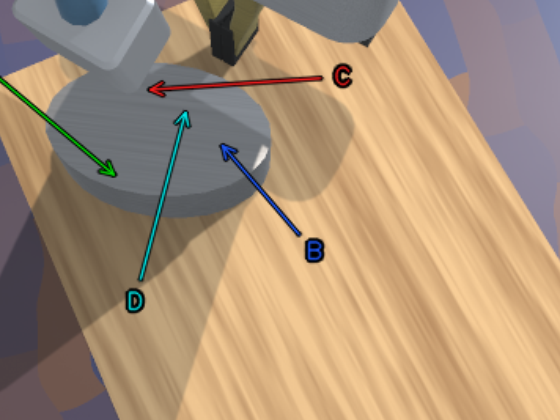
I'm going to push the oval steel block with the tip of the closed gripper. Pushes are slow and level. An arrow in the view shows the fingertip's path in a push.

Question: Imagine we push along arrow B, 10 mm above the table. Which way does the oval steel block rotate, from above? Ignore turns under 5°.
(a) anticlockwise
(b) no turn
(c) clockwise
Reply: a
